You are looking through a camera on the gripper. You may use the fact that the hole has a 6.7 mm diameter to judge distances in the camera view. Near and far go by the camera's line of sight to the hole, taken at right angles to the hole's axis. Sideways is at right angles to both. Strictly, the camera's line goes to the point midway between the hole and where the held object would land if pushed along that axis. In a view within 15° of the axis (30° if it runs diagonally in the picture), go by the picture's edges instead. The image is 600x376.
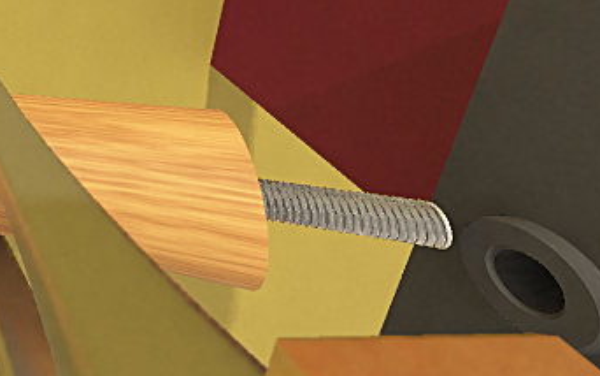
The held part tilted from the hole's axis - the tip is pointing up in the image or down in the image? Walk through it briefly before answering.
Tip at (437, 224)
30 mm back along its center line: (181, 187)
If it were straight, that would be at (219, 227)
The difference has a component of 48.1 px up in the image
At about 8.18 px/mm, that's 48.1 / 8.18 = 5.9 mm
Its tail end leans asin(5.9 / 30) = 11° that way, so its tip points down in the image
Answer: Down

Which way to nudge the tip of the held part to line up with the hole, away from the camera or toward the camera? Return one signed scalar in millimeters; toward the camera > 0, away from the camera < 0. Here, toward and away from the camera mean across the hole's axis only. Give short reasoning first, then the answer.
Tip at (437, 224), hole at (523, 280)
Gap along the axis ≈ 2.1 mm
Pushed straight in, it lands at (452, 224)
Its miss has a component of 35.4 px away from the camera
Scale that way ≈ 7.57 px/mm
Offset = 35.4 / 7.57 = 4.7 mm
Answer: 4.7

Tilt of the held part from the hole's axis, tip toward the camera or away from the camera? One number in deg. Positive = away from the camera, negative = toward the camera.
-16

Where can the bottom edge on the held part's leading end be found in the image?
(446, 249)

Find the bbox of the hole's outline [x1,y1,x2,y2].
[490, 249, 559, 314]
